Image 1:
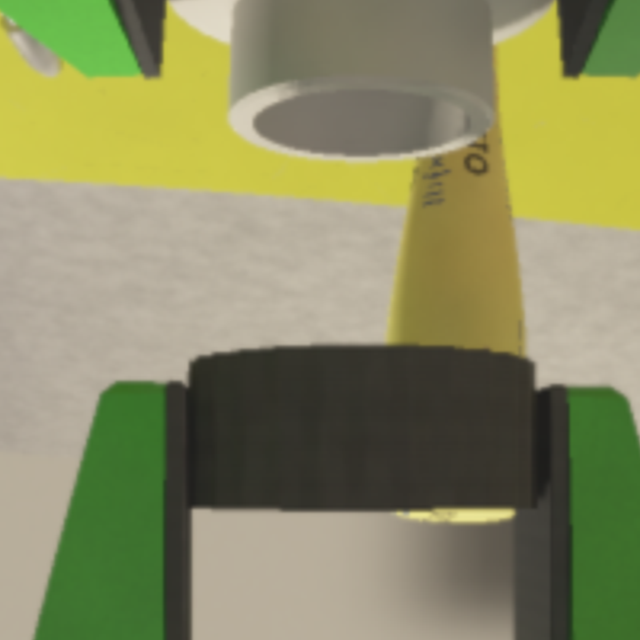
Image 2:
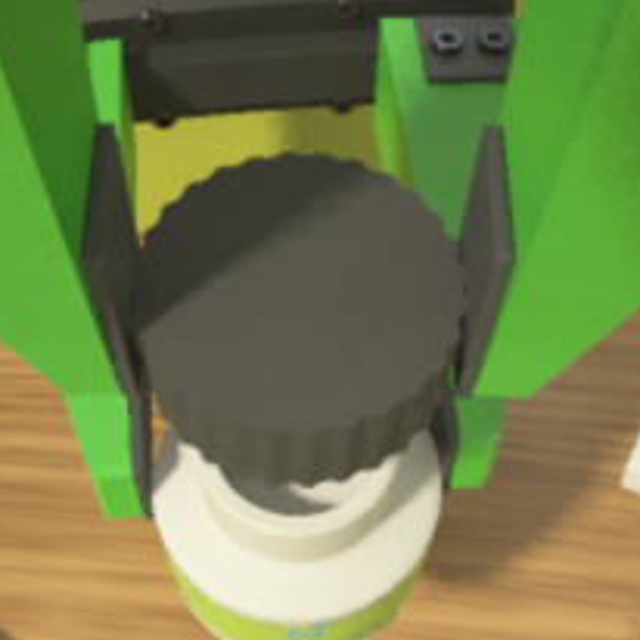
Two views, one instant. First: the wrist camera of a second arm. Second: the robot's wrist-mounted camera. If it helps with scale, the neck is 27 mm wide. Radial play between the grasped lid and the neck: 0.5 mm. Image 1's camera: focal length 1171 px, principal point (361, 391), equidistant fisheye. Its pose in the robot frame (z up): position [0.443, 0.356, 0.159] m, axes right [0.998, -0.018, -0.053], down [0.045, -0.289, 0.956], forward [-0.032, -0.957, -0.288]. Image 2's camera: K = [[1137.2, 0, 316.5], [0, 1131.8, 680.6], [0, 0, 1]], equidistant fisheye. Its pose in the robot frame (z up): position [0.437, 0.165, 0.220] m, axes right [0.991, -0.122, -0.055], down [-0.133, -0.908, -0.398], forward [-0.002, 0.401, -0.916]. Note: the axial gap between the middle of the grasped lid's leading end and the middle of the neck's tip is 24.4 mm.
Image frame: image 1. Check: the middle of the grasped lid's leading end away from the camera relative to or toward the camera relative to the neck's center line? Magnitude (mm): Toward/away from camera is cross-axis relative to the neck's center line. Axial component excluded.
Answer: 0.0 mm
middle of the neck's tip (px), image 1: (361, 125)
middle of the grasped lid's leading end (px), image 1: (361, 365)
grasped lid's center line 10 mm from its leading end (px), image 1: (361, 467)
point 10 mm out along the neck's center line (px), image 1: (361, 221)
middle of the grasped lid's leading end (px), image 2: (297, 347)
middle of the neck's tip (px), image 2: (296, 437)
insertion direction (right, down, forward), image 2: [-0.02, 0.21, 0.98]
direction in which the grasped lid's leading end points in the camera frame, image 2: [-0.02, 0.21, 0.98]
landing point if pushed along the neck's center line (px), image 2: (296, 437)
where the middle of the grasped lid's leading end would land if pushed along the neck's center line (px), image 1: (361, 125)
